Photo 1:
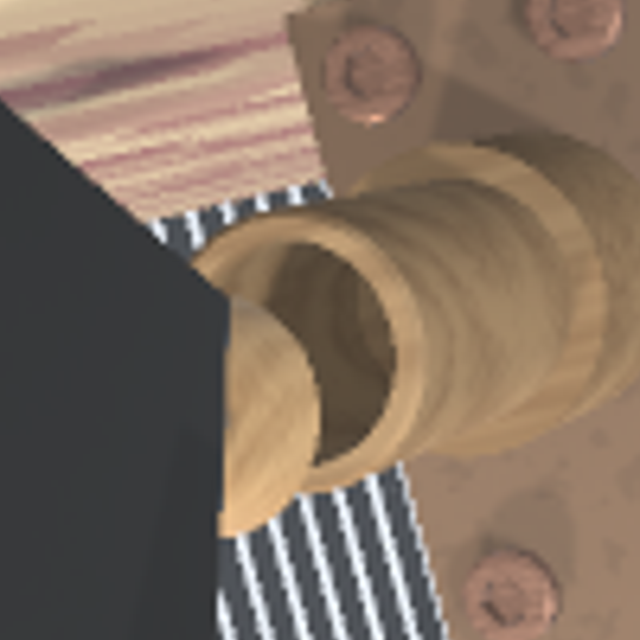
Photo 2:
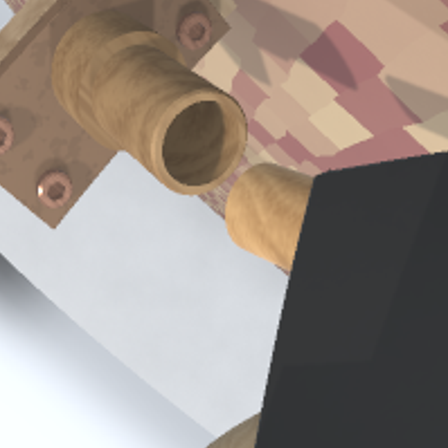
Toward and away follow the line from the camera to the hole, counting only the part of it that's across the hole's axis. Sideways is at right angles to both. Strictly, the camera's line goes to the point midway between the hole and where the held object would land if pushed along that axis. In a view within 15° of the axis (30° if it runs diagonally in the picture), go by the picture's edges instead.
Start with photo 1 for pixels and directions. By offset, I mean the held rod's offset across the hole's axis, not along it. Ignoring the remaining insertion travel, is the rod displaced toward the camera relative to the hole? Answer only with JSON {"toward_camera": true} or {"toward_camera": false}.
{"toward_camera": true}

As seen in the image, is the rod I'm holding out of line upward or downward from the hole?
downward

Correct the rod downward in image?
No

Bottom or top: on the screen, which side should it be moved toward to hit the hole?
top

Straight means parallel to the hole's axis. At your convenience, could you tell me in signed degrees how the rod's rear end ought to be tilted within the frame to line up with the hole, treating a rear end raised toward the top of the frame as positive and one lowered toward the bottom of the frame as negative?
-10°

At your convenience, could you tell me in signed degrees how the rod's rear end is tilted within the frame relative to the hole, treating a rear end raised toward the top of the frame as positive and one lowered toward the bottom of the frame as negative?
+10°

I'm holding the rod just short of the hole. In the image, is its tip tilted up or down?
Down
